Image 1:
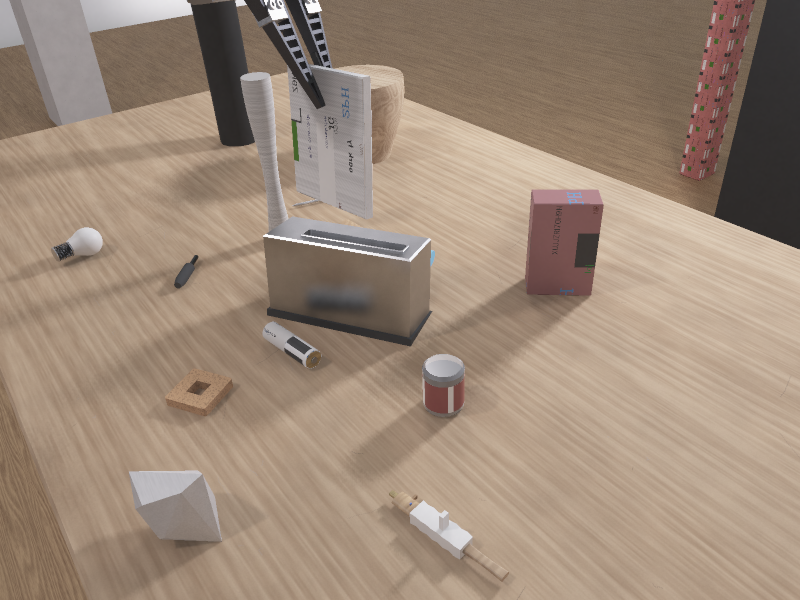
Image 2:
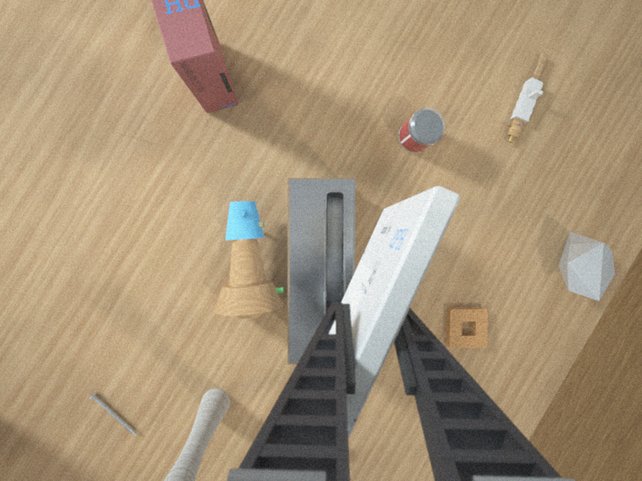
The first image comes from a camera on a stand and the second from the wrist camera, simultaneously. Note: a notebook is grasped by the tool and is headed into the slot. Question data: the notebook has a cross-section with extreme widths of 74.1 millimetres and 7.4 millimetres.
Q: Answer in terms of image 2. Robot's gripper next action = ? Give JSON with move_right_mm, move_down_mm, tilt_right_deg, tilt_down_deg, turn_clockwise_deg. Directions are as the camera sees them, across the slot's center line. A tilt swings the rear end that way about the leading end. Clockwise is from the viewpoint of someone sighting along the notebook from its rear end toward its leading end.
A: {"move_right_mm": -13.1, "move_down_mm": -8.3, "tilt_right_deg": 0, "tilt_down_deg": 0, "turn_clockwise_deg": -24}

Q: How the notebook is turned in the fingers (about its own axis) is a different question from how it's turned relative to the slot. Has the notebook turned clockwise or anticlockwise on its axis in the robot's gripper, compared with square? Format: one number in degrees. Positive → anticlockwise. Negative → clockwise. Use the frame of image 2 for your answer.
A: -24
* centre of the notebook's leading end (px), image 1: (333, 203)
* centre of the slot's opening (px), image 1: (354, 239)
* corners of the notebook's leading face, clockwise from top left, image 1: (297, 191), (303, 190), (372, 217), (365, 219)
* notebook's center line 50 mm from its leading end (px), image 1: (329, 129)
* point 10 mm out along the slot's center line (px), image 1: (353, 226)
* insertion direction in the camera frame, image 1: [0.00, 0.88, 0.47]
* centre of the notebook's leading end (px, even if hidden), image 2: (360, 276)
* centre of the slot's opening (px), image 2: (334, 256)
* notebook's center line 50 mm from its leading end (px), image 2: (371, 294)
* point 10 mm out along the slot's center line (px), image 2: (334, 257)
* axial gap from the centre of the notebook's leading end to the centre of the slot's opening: 30.0 mm
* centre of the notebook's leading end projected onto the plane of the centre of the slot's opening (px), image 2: (356, 270)
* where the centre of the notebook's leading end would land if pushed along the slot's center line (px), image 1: (335, 244)

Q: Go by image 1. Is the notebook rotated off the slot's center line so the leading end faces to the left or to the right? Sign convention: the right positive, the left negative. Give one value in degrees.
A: 0
